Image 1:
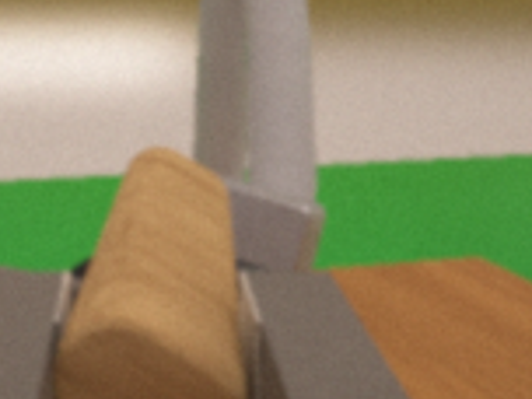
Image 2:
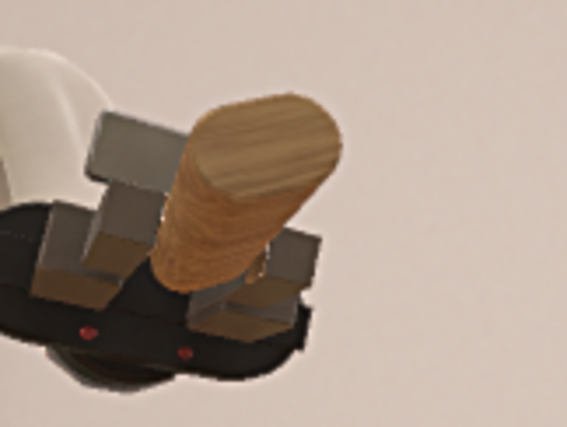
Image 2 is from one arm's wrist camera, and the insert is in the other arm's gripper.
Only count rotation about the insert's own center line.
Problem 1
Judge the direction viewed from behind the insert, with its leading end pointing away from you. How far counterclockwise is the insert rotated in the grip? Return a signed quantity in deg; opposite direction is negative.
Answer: -31
